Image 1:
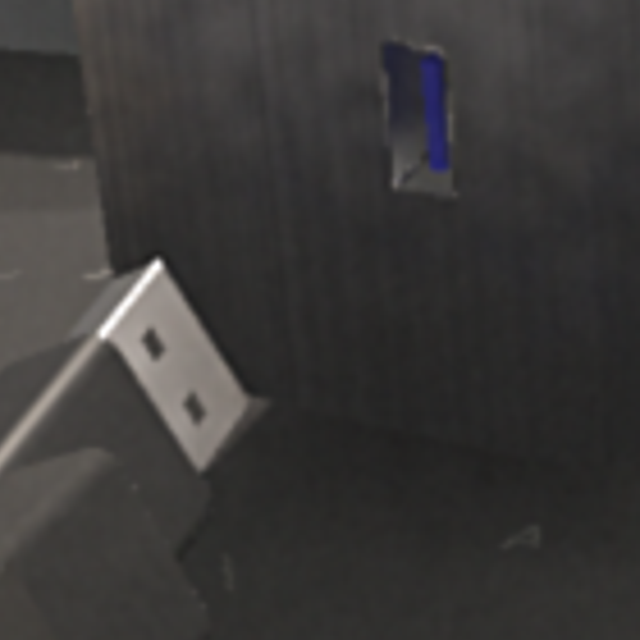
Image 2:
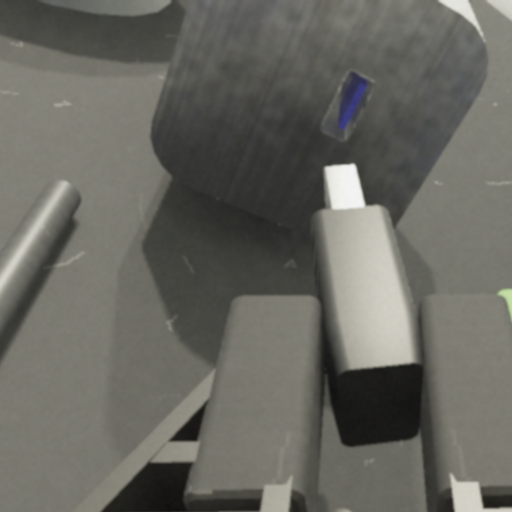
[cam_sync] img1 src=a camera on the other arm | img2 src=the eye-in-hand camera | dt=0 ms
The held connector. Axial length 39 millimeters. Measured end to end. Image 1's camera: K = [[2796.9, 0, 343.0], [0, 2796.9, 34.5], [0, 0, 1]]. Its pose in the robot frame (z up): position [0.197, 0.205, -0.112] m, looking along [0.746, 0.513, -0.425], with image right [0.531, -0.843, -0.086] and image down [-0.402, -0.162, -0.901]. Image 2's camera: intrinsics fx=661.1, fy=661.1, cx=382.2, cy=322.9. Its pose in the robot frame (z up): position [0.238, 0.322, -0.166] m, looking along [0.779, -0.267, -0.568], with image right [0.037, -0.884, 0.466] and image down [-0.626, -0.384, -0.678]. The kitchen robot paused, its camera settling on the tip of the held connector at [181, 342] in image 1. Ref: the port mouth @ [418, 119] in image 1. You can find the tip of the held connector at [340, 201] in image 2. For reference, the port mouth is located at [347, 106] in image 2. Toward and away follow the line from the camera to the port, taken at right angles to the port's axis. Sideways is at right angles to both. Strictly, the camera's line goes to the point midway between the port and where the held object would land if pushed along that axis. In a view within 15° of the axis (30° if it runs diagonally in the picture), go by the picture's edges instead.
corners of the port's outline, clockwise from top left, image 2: [349, 70], [375, 83], [345, 141], [320, 129]
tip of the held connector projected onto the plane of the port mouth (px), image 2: [346, 106]
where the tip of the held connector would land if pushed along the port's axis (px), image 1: [415, 119]
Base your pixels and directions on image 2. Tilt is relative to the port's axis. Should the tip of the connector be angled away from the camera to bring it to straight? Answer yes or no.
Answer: yes
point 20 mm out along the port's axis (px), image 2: [345, 155]
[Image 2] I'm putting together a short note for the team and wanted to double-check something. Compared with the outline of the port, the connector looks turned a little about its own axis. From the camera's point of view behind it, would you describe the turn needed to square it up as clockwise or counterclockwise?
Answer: Clockwise
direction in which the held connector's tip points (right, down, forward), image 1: [0.34, -0.42, 0.84]
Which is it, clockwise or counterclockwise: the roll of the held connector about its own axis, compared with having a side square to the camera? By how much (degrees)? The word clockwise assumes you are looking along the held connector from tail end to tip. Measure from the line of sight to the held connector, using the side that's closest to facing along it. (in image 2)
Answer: clockwise, 7°
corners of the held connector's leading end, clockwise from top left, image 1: [110, 280], [160, 260], [252, 403], [201, 422]
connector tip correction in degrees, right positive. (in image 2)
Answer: 8
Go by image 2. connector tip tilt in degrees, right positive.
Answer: -8
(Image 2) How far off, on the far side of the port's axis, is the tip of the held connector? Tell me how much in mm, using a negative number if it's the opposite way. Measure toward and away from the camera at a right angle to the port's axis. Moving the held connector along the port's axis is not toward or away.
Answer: -0.1
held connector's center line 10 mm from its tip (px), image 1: [121, 421]
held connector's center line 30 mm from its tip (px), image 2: [369, 347]
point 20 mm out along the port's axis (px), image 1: [292, 240]
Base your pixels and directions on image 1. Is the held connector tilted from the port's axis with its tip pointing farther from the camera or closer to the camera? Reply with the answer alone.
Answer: farther
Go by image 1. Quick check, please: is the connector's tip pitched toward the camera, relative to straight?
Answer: No
